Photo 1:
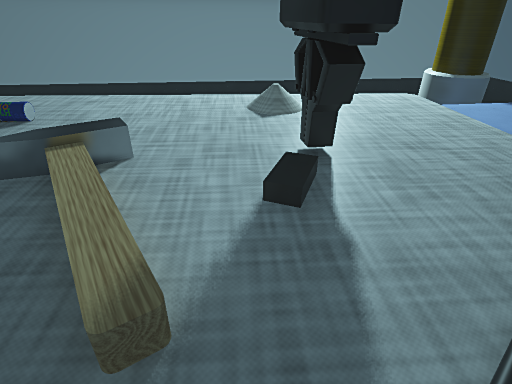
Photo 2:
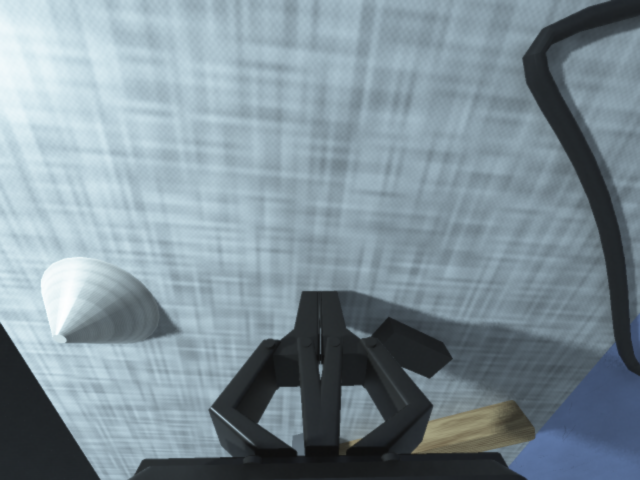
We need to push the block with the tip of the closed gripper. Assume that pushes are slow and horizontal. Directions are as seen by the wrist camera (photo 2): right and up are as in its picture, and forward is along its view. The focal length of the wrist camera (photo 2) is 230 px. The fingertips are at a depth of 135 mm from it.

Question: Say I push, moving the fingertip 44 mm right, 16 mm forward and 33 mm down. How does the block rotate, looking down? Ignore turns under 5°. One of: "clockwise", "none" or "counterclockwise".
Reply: counterclockwise

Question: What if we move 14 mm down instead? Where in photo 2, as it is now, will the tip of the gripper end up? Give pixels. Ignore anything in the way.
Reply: (319, 329)

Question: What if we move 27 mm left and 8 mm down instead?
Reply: (274, 319)
